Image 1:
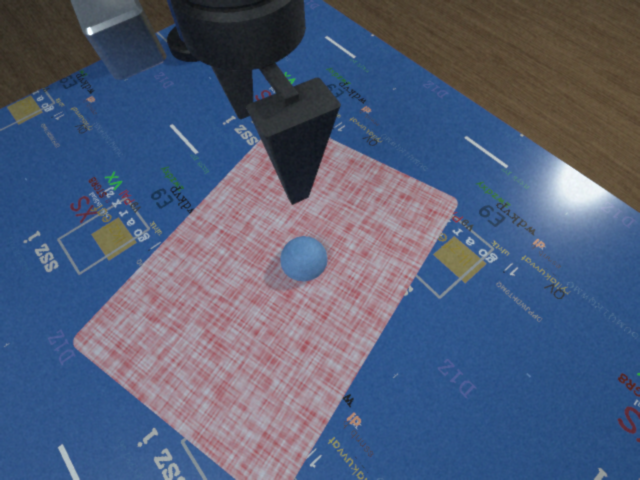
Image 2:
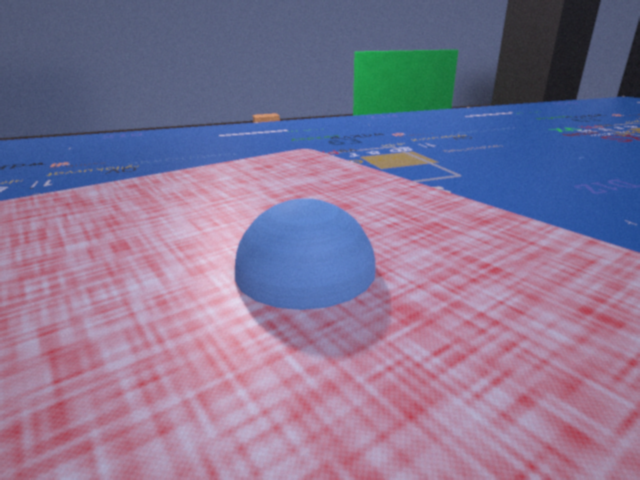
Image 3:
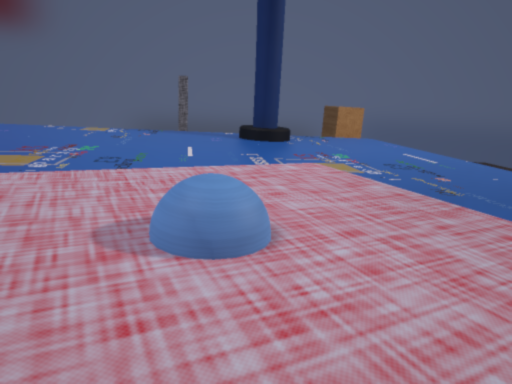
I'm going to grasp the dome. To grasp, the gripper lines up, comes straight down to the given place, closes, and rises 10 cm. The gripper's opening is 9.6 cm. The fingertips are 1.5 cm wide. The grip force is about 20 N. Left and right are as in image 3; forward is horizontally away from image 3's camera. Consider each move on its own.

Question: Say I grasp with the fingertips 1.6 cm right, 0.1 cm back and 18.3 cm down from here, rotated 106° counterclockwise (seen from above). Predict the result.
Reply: It slips out of the fingers as they lift.

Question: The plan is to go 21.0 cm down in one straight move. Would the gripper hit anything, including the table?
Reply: Yes
